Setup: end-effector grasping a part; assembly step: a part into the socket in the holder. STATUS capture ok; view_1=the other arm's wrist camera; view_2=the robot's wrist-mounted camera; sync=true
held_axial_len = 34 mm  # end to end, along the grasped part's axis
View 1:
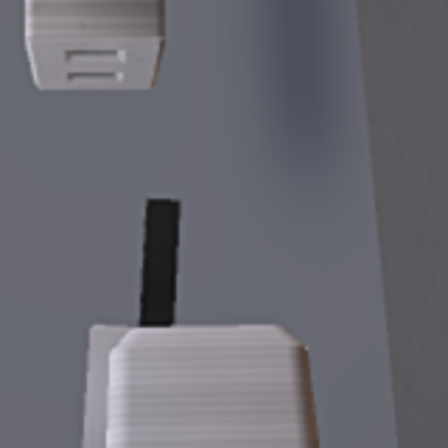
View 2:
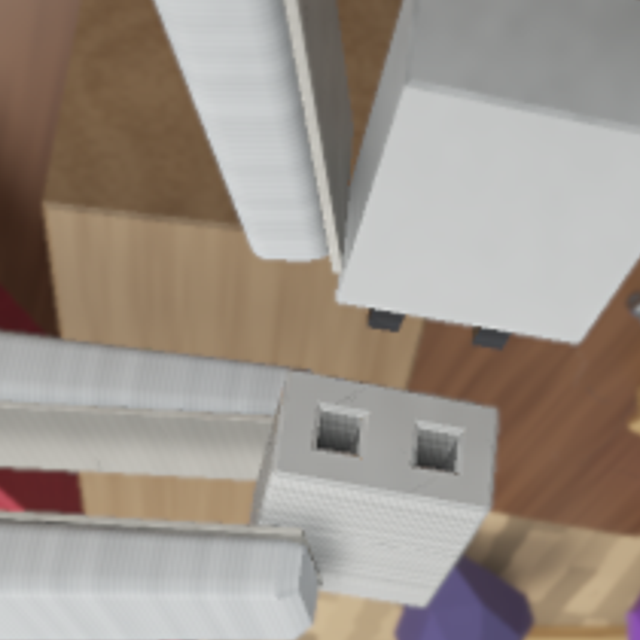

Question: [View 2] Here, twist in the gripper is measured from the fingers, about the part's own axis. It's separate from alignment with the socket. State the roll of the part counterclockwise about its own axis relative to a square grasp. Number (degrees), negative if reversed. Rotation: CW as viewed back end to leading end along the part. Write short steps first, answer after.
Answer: Across its leading end, its midline runs from (368, 313) to (502, 336)
Square in the fingers, that would run from (367, 316) to (503, 333)
So it's rolled about 3° clockwise
=> -3

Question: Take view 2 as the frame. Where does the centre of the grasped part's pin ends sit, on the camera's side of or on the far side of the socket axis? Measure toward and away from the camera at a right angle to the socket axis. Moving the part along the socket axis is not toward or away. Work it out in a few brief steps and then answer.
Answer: View 2: leading end at (436, 324), socket at (389, 438)
View 1: leading end at (162, 206), socket at (95, 68)
Let g be the gap along the axis, d the offset away from view 2's camera, and s the offset to the right in view 2
s ≈ -0.3 mm
In view 2 it looks 9.3 mm out along the axis: 0.46 g + 0.89 d = 9.3
In view 1 it looks 10.3 mm out along the axis: 0.98 g + 0.05 d + 0.19 s = 10.3
Solving: g = 10.3 mm, d = 5.1 mm
=> far side

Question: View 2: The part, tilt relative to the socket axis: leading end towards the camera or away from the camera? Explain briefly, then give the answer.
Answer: Leading end at (436, 324)
30 mm back along its center line: (546, 90)
If it were straight, that would be at (552, 65)
The difference has a component of 25.0 px towards the camera
At about 13.31 px/mm, that's 25.0 / 13.31 = 1.9 mm
Its back end leans asin(1.9 / 30) = 4° that way, so its leading end points away from the camera
=> away

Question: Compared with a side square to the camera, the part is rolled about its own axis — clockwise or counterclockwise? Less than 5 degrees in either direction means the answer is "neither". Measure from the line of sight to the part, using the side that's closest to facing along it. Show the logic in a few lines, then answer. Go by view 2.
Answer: Across its leading end, its midline runs from (368, 313) to (502, 336)
Square to the camera, that would run from (373, 294) to (498, 354)
So it's rolled about 18° counterclockwise
=> counterclockwise

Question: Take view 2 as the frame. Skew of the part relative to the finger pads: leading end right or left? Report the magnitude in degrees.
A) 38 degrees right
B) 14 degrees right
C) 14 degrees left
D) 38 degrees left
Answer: C
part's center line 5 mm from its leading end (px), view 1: (158, 274)
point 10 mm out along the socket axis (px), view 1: (95, 201)
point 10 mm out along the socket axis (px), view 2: (415, 381)
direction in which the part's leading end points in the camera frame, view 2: [-0.25, 0.35, 0.90]
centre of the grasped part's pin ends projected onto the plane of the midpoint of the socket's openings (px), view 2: (408, 386)
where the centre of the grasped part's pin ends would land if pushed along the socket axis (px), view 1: (160, 70)
